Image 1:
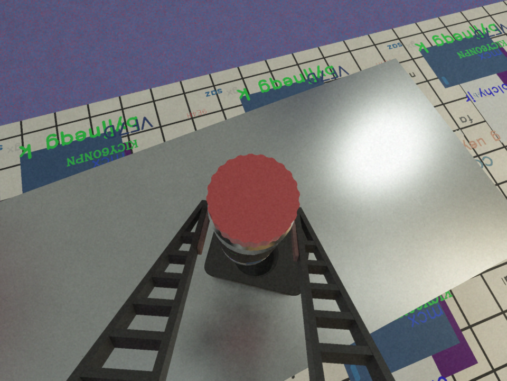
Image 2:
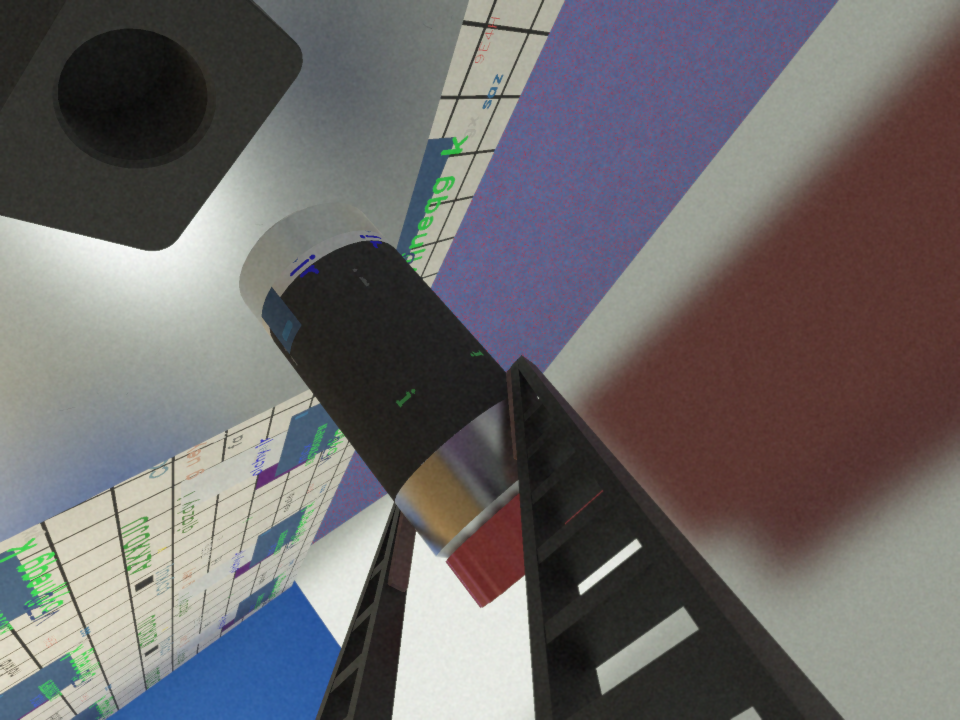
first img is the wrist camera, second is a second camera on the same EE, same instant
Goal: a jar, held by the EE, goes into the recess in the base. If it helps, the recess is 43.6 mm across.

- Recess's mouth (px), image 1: (254, 253)
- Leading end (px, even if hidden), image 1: (247, 237)
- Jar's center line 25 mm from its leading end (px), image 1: (248, 230)
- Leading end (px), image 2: (305, 257)
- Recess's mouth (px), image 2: (142, 103)
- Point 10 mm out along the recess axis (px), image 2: (158, 122)
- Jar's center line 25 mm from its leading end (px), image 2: (358, 322)
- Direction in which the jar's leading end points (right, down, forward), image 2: [-0.64, -0.72, 0.27]
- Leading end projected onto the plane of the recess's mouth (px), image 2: (151, 80)
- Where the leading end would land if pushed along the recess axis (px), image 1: (246, 253)

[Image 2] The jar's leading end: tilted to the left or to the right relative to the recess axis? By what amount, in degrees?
1° right

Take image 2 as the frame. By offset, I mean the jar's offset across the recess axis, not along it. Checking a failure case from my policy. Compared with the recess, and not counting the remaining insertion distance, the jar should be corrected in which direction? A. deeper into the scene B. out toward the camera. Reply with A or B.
A

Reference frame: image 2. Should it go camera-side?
No.
